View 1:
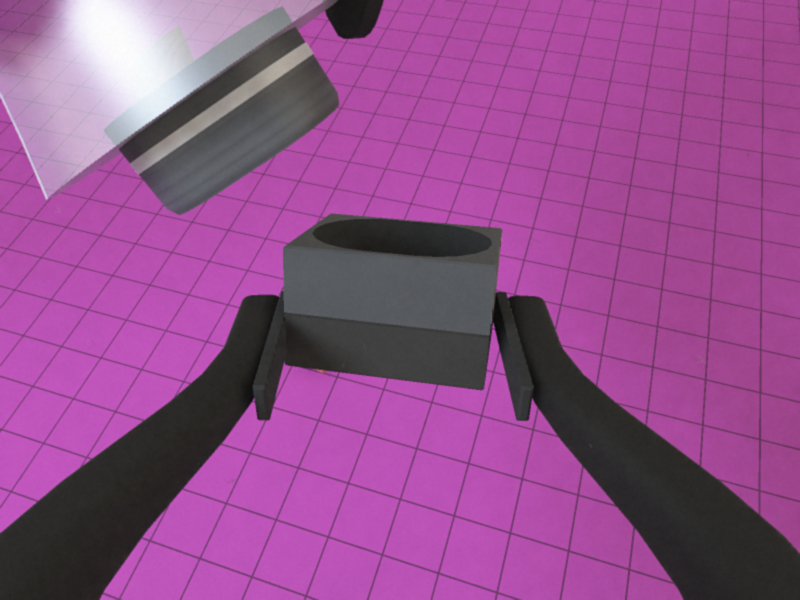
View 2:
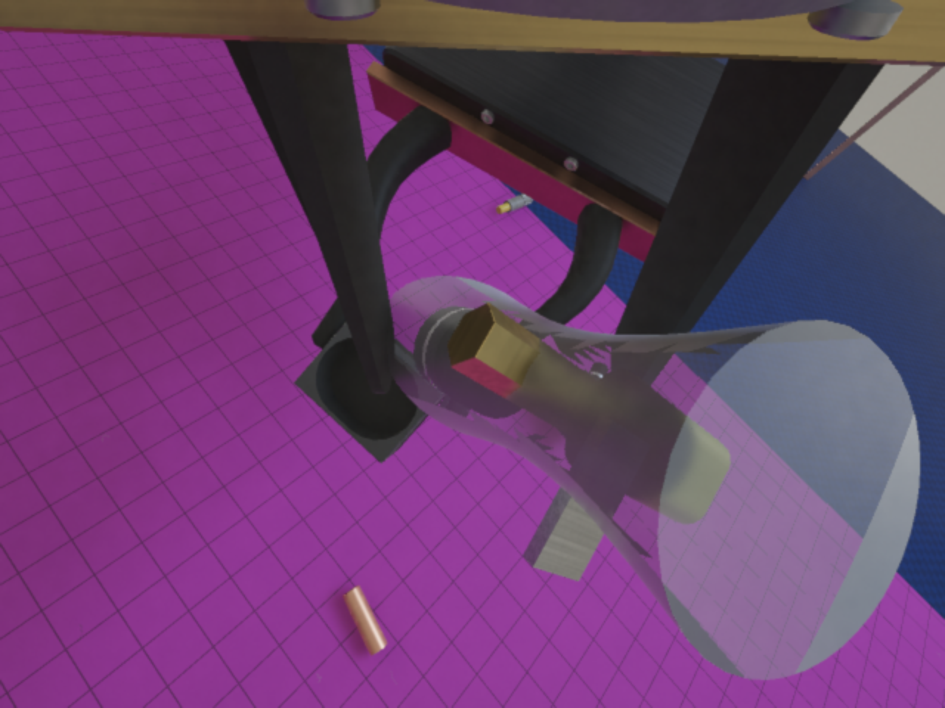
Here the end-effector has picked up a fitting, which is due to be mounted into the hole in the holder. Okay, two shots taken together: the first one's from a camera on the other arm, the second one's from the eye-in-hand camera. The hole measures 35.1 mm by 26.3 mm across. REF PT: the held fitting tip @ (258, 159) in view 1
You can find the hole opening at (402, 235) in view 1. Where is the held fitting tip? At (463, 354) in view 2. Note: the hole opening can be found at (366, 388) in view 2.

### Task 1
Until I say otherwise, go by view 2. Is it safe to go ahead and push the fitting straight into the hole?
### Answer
No. Tilt the fitting's rear end 32° left and 13° toward the top of the picture, pivoting on its tip. Roll it 10° clockwise, as seen from its rear end. Move the fitting 0.0322 m left and 0.0103 m toward the bottom of the picture. Then slide it straight in.
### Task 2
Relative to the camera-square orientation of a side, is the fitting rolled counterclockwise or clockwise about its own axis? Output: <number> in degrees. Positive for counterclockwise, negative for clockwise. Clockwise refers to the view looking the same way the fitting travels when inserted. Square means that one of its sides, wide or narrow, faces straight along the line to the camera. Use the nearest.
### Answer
-6
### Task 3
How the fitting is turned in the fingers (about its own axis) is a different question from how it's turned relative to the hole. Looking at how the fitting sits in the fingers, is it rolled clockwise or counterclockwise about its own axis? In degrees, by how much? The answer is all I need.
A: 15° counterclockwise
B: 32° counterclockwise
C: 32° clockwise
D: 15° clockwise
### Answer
C
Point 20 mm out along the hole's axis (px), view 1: (407, 130)
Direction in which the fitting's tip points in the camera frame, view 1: [0.53, 0.77, 0.37]
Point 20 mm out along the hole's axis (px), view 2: (342, 393)
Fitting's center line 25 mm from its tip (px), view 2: (514, 378)
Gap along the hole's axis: 0.0171 m
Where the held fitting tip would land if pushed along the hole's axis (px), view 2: (469, 355)
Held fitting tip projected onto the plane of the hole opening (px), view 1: (261, 269)
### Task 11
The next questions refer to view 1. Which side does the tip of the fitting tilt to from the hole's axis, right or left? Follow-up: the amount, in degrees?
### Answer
Right, 35°
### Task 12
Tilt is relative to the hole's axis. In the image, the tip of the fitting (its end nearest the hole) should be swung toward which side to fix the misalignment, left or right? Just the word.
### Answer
left
